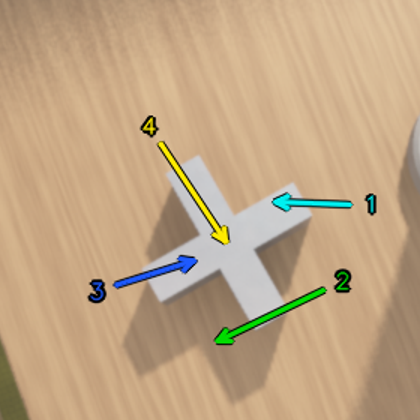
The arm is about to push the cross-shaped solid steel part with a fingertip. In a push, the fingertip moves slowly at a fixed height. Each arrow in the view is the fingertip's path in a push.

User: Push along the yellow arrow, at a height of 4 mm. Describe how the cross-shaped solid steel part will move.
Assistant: It slides along with almost no turn.
